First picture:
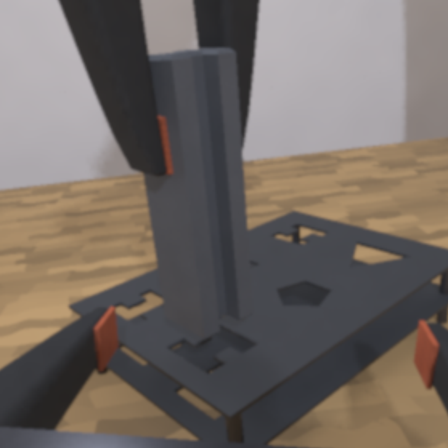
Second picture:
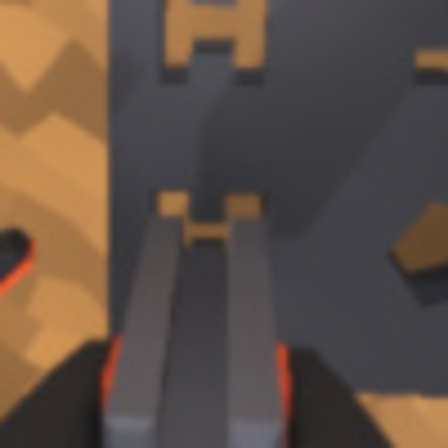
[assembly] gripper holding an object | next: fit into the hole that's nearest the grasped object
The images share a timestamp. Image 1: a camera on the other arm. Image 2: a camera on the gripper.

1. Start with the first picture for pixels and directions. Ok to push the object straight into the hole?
Yes. It's lined up and straight, so slide it straight in.
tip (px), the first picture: [209, 317]
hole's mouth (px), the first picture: [212, 345]
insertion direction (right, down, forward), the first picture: [0.09, 0.89, 0.44]
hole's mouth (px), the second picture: [206, 246]
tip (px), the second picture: [205, 266]
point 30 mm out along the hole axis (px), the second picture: [200, 303]
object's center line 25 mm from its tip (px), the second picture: [202, 317]
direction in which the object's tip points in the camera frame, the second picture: [0.08, -0.34, 0.93]
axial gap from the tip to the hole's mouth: 11 mm
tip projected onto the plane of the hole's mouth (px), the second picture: [206, 247]
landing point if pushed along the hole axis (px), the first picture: [212, 345]
